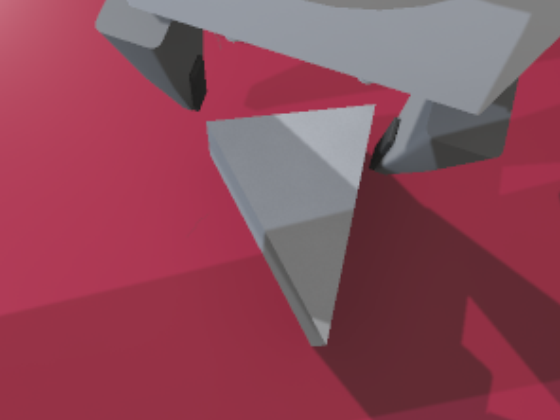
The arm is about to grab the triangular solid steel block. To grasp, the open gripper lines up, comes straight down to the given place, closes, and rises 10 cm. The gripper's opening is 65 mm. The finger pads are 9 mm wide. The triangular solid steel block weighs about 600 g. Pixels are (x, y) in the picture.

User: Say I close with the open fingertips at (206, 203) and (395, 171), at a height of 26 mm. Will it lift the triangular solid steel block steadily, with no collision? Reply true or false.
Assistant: true
